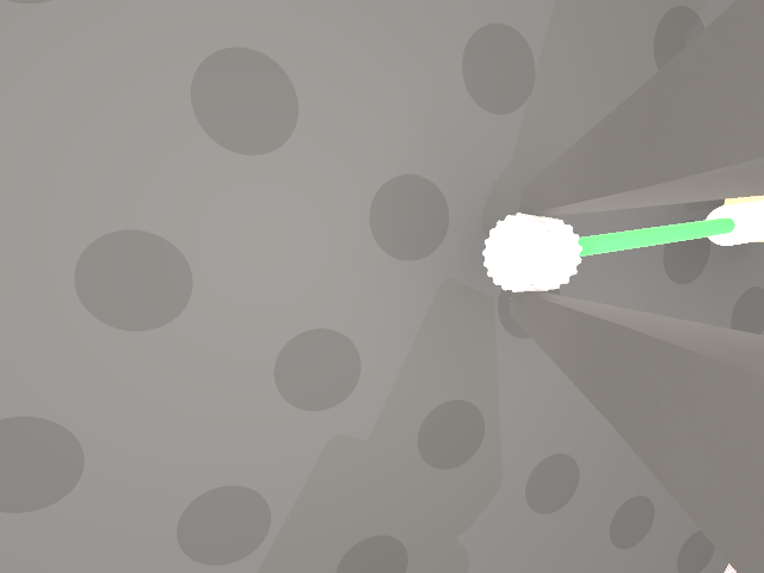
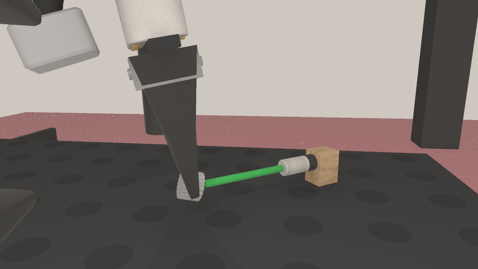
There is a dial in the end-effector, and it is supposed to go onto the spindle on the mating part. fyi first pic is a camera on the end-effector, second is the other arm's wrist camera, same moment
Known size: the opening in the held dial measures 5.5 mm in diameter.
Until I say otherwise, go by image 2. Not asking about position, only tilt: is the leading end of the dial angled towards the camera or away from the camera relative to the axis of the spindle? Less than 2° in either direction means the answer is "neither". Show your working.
If it were straight, the dial would be seen about 71° from end-on
It's seen about 74° from end-on
Its back end leans 74 - 71 = 3° away from the camera, so its leading end points towards the camera
So: towards
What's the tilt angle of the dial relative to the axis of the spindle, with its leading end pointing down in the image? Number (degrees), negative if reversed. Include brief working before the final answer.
Leading end at (200, 186)
10 mm back along its center line: (185, 184)
If it were straight, that would be at (186, 189)
The difference has a component of 5.2 px up in the image
At about 1.53 px/mm, that's 5.2 / 1.53 = 3.4 mm
Its back end leans asin(3.4 / 10) = 20° that way, so its leading end points down in the image
So: 20
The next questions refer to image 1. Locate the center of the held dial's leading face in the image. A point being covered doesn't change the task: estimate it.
(545, 254)
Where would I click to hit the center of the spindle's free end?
(559, 250)
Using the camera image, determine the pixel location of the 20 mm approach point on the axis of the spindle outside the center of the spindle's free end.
(494, 259)
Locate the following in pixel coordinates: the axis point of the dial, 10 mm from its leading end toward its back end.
(523, 253)
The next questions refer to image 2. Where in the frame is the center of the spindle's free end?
(204, 184)
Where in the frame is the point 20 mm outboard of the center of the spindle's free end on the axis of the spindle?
(175, 189)
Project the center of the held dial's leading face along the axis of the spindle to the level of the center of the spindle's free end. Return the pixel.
(205, 185)
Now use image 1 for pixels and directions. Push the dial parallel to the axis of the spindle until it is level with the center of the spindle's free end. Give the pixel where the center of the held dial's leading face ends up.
(556, 252)
